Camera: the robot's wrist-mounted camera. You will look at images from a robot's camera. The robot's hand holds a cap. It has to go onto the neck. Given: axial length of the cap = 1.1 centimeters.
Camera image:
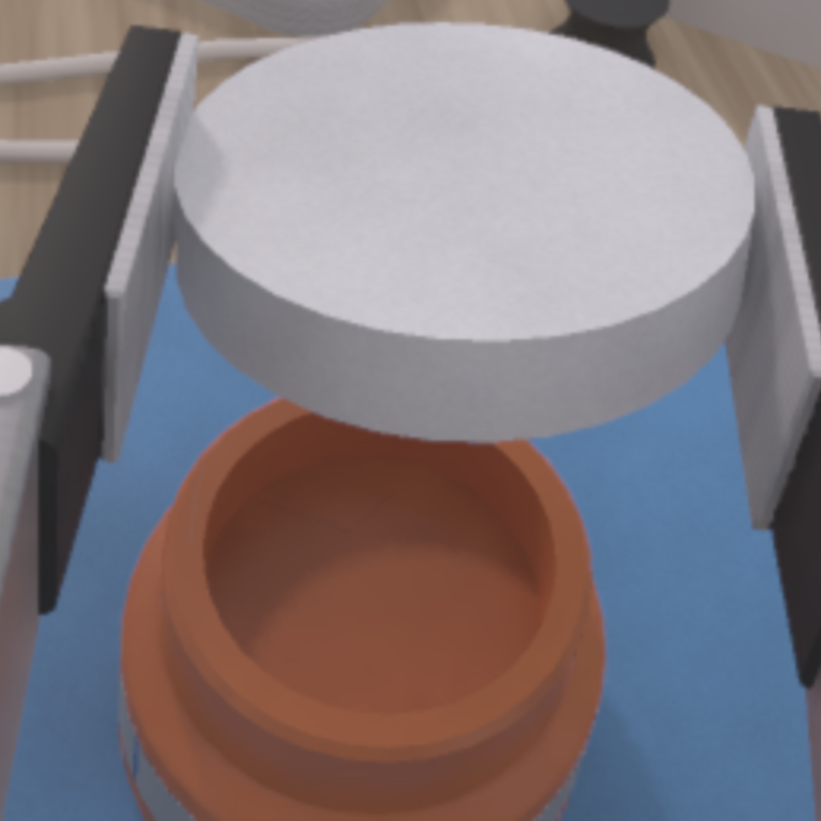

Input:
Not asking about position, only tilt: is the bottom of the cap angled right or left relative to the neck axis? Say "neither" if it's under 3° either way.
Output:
right

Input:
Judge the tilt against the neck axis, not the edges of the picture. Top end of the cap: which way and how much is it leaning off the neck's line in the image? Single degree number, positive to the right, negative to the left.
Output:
-6°

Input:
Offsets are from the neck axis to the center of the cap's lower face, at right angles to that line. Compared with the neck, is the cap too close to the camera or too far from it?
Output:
Too close

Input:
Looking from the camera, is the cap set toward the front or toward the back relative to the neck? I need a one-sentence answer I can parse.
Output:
It is set toward the front.

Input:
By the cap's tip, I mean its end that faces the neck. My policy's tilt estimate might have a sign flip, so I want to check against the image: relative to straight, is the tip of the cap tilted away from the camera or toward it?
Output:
The tip is tilted toward the camera.

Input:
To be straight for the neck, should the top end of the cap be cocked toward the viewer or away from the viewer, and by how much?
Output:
Toward the viewer, 9°

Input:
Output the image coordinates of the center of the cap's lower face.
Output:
(461, 247)

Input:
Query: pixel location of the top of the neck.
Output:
(382, 543)

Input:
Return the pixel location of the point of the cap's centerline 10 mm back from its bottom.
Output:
(466, 167)

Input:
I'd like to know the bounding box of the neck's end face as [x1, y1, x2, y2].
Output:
[171, 380, 584, 746]

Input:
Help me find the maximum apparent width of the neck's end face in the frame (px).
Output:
414 px

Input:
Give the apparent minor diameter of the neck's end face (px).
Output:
362 px

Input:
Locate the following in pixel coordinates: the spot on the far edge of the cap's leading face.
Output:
(488, 107)

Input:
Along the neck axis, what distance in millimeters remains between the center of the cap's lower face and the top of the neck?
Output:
54 mm

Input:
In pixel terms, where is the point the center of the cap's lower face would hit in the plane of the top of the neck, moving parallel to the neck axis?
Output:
(401, 560)
